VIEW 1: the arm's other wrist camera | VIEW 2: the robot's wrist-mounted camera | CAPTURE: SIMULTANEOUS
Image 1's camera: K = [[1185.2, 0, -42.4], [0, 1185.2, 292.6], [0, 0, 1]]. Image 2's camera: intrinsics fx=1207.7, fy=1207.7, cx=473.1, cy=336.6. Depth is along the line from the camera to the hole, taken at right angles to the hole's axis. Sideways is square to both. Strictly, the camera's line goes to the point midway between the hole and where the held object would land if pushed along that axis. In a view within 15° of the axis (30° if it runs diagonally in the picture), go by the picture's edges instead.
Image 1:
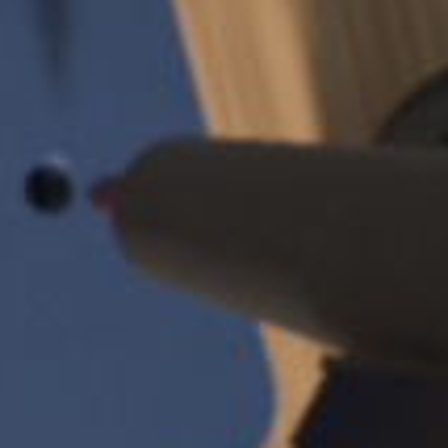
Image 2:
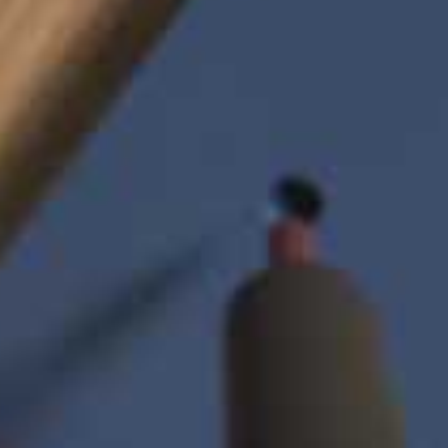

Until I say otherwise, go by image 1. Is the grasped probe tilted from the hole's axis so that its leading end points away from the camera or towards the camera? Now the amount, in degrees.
away, 7.8 degrees

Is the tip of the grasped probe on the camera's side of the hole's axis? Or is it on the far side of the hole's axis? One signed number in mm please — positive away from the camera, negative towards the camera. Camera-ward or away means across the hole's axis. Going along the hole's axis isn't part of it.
1
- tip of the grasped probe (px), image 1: [87, 190]
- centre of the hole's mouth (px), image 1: [50, 186]
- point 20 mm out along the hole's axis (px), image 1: [164, 162]
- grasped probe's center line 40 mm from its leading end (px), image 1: [351, 247]
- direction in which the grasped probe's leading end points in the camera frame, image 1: [-0.23, -0.16, 0.96]
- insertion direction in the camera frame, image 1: [-0.33, 0.00, 0.94]
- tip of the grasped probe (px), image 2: [284, 213]
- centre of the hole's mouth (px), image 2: [294, 204]
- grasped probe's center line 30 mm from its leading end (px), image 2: [310, 416]
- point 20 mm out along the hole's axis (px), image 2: [257, 318]
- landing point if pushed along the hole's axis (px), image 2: [293, 188]
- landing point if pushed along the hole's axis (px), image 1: [62, 195]
